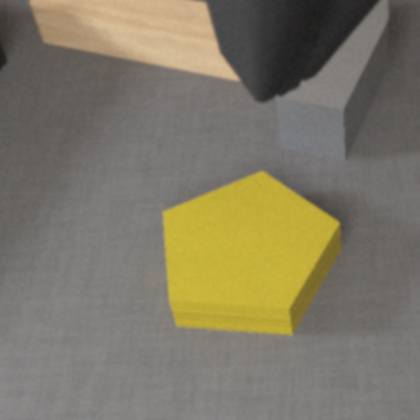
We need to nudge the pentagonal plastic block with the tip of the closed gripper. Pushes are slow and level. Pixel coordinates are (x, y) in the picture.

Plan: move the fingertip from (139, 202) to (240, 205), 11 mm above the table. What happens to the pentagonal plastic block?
It slides, and turns clockwise by about 25° (seen from above).

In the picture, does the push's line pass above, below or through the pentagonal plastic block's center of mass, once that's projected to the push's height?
Above it

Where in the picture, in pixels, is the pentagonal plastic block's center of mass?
(247, 253)

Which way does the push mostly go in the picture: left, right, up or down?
right
